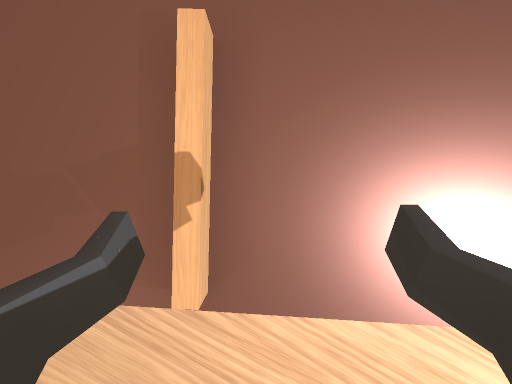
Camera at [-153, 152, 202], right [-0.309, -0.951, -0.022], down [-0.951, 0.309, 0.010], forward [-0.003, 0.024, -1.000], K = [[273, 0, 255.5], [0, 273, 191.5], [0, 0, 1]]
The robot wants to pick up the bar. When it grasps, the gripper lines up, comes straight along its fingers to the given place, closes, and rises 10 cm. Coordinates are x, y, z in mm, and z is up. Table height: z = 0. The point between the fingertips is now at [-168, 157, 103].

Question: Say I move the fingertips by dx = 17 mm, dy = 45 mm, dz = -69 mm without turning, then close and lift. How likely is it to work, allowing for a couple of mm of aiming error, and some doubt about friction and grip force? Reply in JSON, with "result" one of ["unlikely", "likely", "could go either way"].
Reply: {"result": "could go either way"}
